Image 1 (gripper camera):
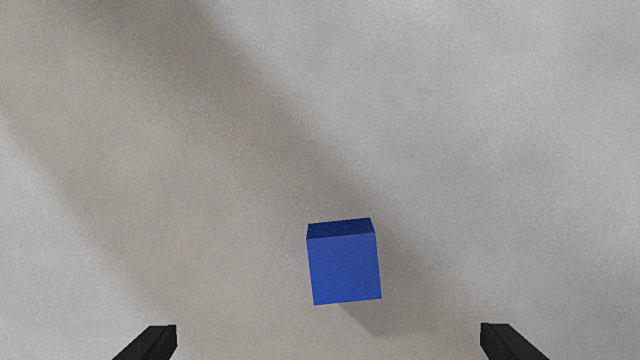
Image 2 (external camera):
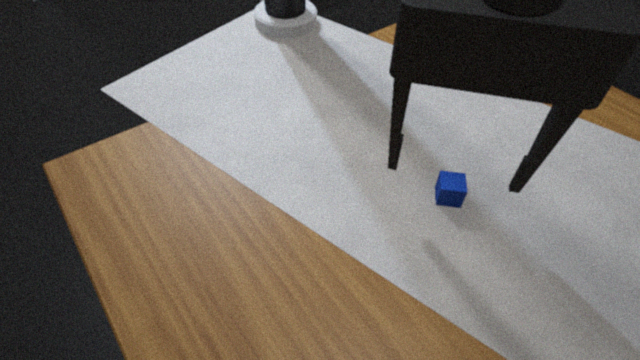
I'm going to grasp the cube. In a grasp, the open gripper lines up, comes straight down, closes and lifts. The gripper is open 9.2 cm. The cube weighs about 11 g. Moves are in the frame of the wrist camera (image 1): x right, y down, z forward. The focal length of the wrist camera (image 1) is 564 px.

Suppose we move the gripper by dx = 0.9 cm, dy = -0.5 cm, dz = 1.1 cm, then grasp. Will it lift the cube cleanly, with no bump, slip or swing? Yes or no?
No
